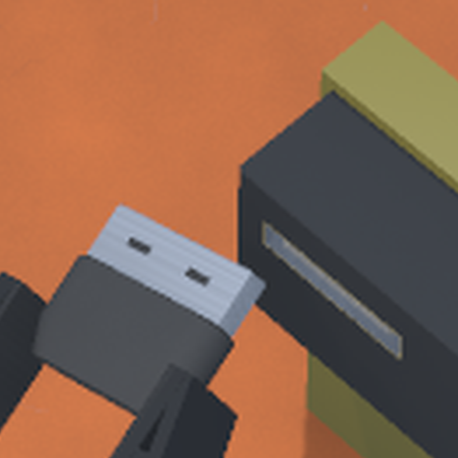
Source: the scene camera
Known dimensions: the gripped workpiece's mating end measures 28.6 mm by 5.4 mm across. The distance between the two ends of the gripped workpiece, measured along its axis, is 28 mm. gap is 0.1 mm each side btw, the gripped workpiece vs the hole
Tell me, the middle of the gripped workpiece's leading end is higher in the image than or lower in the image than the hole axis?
Higher
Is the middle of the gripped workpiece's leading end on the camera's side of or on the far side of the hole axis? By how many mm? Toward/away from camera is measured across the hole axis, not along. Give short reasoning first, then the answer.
Leading end at [192, 243], hole at [332, 290]
Gap along the axis ≈ 7.6 mm
Pushed straight in, it lands at [226, 214]
Its miss has a component of 32.8 px away from the camera
Scale that way ≈ 2.51 px/mm
Offset = 32.8 / 2.51 = 13.1 mm
So: 13.1 mm to the far side
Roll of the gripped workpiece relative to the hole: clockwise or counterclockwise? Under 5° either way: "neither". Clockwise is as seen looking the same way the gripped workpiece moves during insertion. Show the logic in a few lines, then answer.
Across its leading end, its midline runs from [126, 209] to [259, 278]
Matched to the hole, that would run from [118, 200] to [267, 287]
So it's rolled about 16° counterclockwise
So: Counterclockwise
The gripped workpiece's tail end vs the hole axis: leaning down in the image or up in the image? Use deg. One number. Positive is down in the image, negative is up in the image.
17
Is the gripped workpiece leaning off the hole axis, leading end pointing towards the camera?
Yes
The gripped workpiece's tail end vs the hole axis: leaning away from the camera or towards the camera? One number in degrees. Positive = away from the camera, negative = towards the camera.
13
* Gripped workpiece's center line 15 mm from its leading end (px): [140, 323]
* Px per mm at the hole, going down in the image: 6.5
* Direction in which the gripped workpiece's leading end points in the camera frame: [0.53, -0.84, 0.09]
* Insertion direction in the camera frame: [0.70, -0.62, 0.35]
